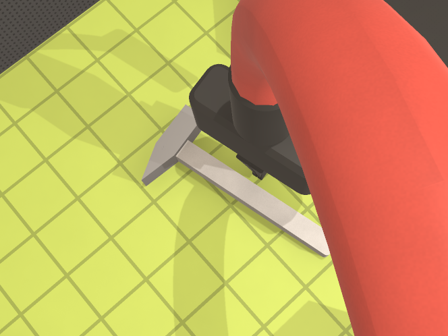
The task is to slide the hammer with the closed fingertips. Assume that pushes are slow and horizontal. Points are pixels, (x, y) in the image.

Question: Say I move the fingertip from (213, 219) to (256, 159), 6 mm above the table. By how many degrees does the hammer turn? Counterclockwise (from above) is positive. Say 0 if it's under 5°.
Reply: 38
